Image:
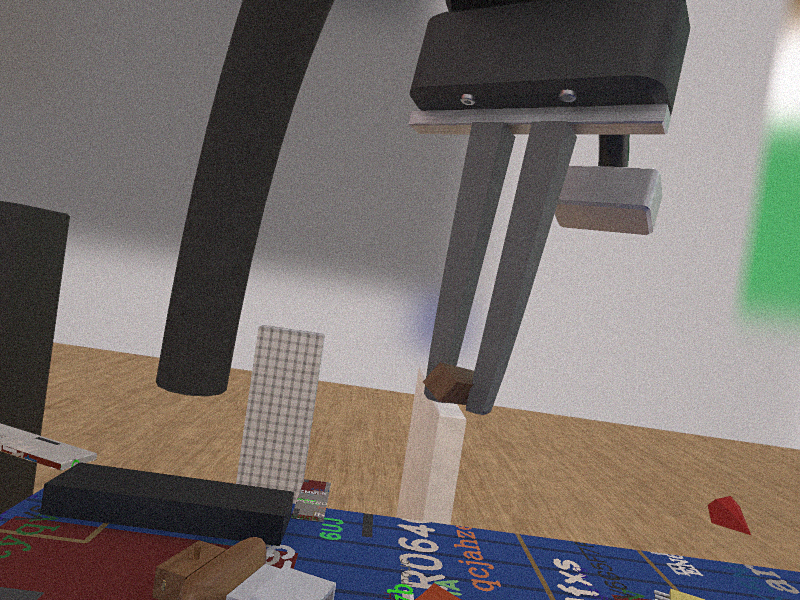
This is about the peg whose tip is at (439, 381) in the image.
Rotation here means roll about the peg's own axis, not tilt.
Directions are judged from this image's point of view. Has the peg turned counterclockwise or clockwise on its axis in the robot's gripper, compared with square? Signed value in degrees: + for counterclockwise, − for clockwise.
-31

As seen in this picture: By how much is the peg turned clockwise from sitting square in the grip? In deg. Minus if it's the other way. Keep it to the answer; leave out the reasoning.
31

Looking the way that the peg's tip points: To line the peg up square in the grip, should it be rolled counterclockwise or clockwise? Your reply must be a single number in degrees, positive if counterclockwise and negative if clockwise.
-31
